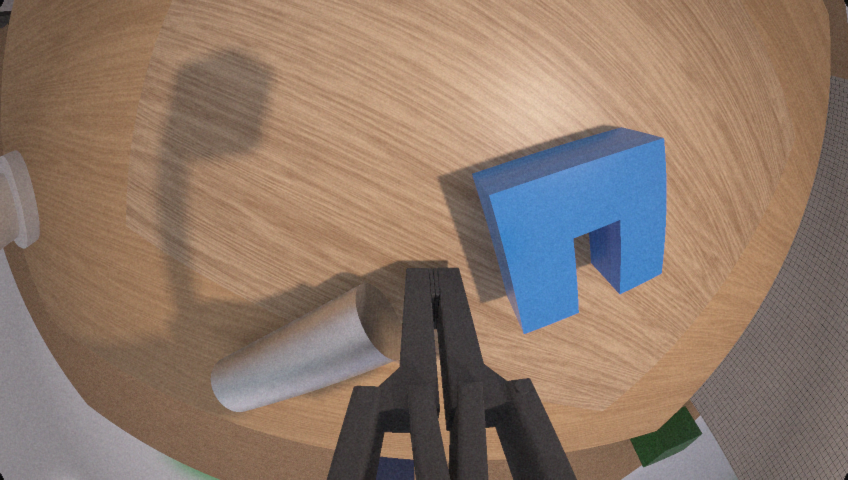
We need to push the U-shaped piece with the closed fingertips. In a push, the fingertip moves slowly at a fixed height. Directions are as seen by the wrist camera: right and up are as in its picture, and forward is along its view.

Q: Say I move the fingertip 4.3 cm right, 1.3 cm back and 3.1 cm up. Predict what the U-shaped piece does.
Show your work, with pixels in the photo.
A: The push goes from (431, 286) to (538, 211).
In the photo, it goes mostly right.
The center of mass is at (580, 221). Projected to the push's height, it's at (572, 214).
The push's line passes above the center of mass.
Pushing right, above the center of mass, turns it clockwise.
Answer: It slides, and turns clockwise by about 15° (seen from above).
